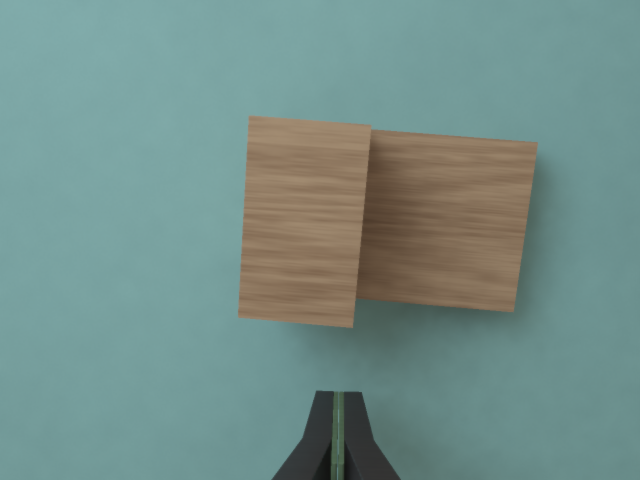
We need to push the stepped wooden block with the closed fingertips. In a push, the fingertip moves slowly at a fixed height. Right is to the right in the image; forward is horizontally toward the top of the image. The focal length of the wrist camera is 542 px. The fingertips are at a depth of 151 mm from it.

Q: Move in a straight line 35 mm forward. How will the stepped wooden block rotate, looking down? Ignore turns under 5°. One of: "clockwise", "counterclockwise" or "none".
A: none
